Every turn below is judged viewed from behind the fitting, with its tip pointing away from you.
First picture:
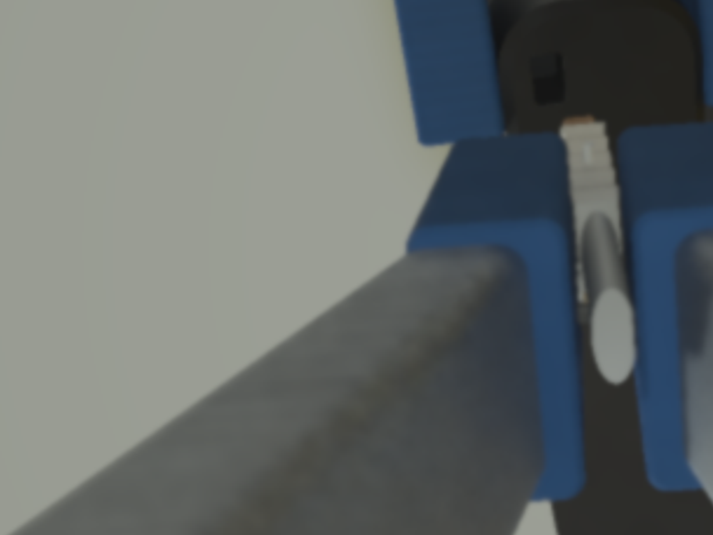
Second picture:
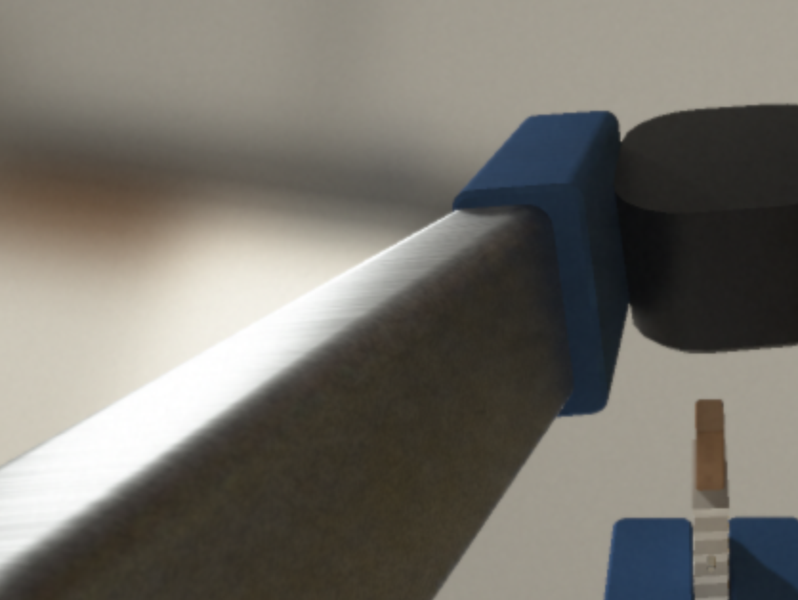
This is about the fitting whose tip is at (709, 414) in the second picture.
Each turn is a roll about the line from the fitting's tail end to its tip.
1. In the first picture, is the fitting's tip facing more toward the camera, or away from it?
away
